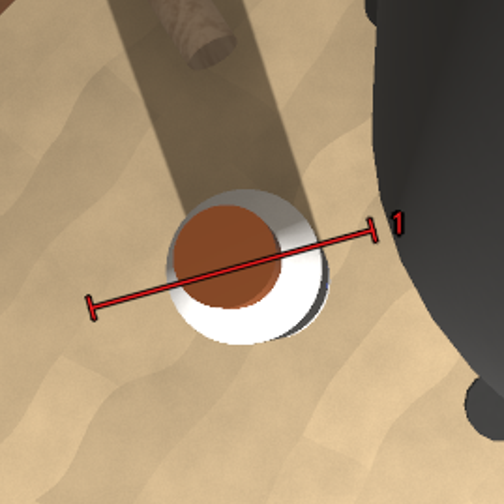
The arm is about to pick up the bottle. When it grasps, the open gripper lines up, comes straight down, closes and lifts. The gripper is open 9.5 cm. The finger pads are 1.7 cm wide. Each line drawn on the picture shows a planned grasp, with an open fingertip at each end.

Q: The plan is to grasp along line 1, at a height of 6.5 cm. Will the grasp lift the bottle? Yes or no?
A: Yes
